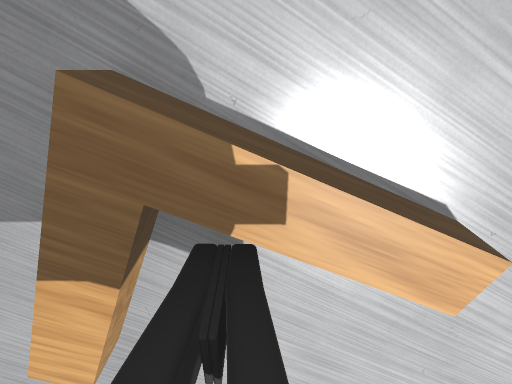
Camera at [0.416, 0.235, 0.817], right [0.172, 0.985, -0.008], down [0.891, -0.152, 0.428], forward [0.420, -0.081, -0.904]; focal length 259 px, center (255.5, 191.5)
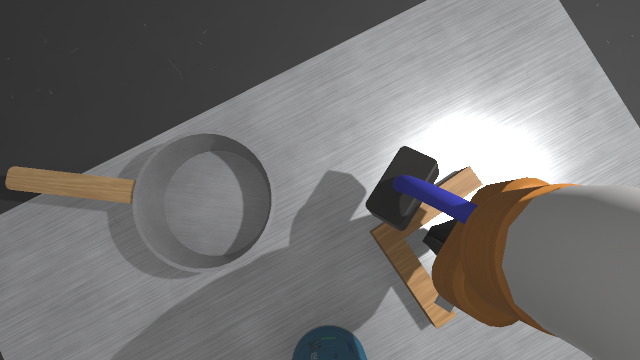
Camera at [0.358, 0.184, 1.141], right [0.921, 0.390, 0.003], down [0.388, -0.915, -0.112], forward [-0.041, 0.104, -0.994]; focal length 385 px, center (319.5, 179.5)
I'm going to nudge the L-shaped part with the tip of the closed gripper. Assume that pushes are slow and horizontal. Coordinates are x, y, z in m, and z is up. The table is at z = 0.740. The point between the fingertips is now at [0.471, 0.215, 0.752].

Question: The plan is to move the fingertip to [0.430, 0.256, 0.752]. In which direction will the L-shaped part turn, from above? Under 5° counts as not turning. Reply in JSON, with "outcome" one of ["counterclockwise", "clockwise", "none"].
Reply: {"outcome": "counterclockwise"}

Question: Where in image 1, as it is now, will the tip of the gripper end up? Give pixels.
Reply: [353, 113]
